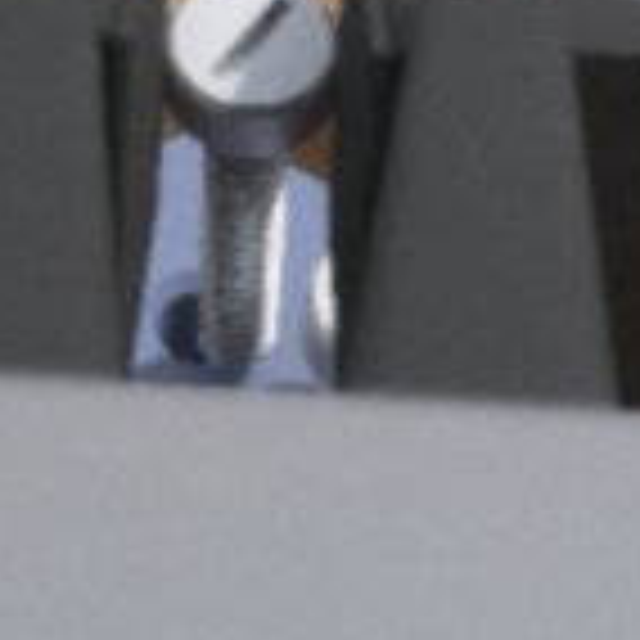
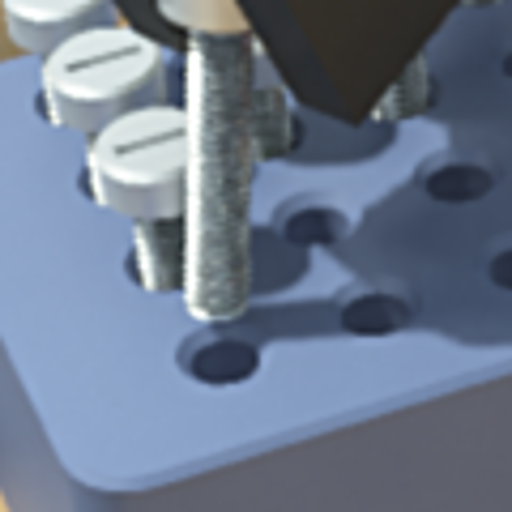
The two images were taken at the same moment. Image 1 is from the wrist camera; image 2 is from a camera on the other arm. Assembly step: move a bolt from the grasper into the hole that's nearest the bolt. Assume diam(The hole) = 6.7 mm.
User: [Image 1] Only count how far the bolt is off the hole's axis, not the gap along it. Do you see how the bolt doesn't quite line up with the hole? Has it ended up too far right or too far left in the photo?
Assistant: It's ended up too far right.
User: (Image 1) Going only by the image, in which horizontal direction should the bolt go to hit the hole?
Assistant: Leftward
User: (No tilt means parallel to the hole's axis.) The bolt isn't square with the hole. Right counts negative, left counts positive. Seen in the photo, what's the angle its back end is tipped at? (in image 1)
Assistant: 2°
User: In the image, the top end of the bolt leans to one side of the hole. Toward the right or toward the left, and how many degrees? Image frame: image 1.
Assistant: Toward the left, 2°
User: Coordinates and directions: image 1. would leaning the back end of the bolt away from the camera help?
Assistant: yes
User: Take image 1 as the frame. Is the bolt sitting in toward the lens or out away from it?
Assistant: in
